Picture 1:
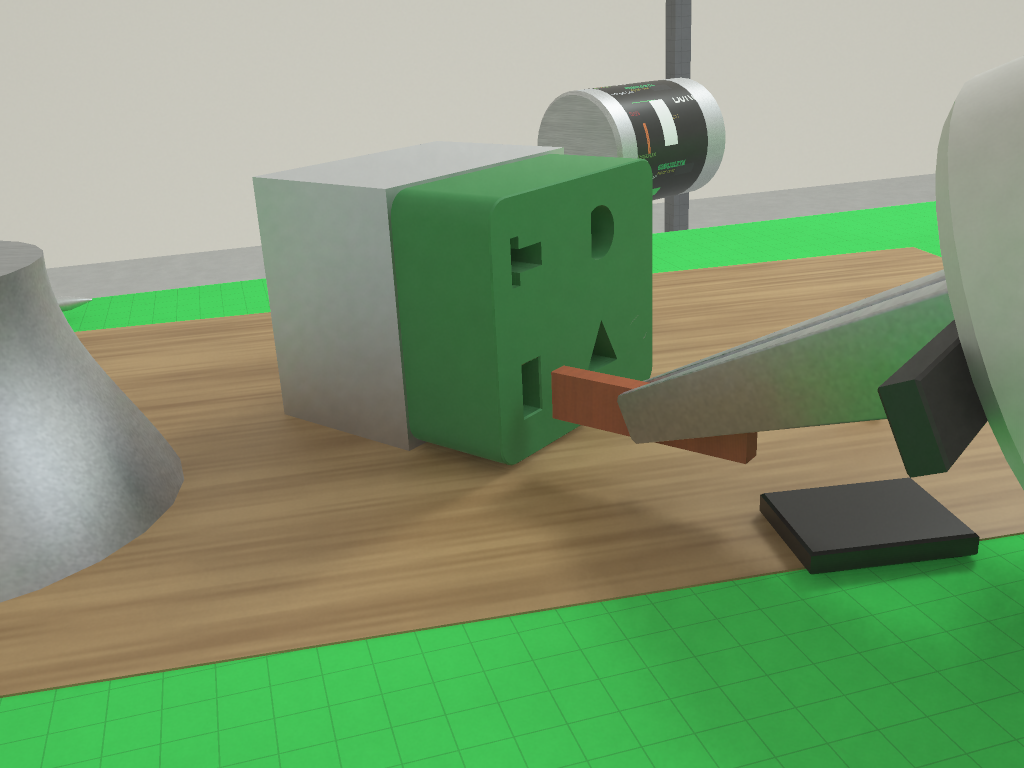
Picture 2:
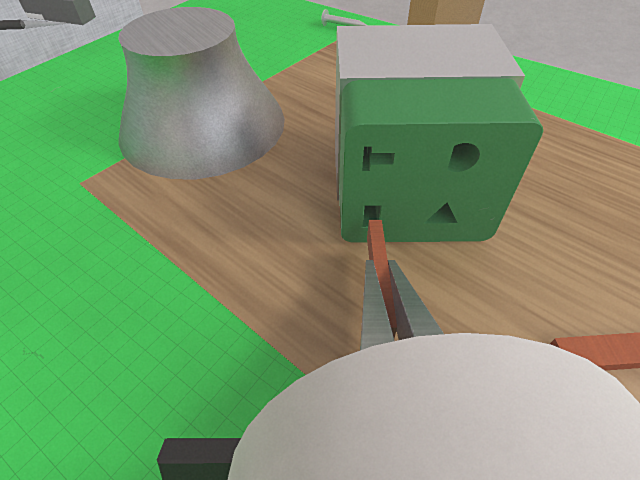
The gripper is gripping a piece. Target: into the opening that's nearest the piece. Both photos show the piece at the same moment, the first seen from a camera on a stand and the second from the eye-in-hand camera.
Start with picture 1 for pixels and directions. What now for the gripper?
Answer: It's lined up and straight, so push it straight in.

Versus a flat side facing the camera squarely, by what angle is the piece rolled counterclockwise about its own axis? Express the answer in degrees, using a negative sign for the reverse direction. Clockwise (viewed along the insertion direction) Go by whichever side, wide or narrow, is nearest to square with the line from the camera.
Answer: 25

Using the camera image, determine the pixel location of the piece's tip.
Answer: (558, 391)

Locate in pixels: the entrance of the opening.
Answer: (532, 387)

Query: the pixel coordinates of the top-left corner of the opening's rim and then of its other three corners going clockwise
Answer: (522, 365), (539, 357), (541, 408), (524, 417)

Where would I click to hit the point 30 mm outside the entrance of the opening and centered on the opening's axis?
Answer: (636, 411)

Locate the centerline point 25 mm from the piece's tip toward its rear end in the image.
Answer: (647, 411)

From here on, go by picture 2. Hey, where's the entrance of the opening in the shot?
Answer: (371, 217)

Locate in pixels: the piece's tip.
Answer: (374, 229)

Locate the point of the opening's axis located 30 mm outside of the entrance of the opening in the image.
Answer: (377, 271)

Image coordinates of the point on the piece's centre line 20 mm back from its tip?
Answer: (378, 266)

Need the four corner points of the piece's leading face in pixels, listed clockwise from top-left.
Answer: (368, 220), (381, 219), (378, 238), (366, 238)

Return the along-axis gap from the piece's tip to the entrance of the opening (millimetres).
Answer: 7.6

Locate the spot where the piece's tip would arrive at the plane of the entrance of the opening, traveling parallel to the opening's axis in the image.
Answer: (372, 216)

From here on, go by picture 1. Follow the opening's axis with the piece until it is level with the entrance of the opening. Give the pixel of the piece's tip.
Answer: (533, 386)

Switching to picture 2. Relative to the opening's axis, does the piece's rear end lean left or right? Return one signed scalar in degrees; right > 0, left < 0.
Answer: 1
